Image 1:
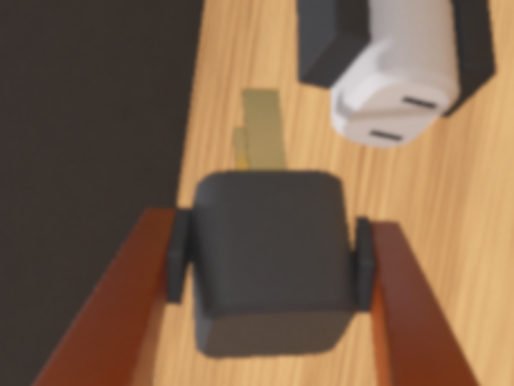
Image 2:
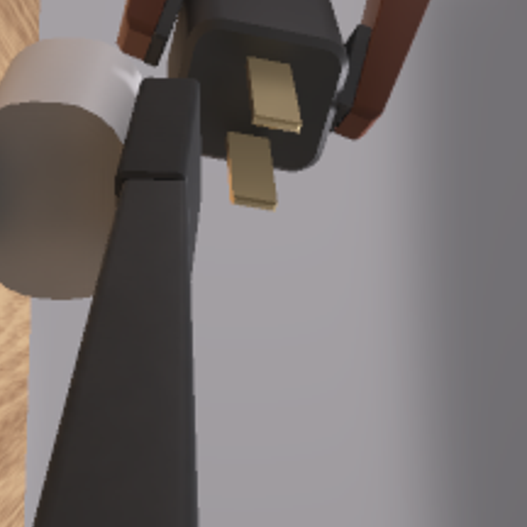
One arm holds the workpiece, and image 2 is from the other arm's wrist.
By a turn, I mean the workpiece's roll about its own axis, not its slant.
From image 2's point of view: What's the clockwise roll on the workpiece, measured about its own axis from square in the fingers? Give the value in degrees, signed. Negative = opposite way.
-7
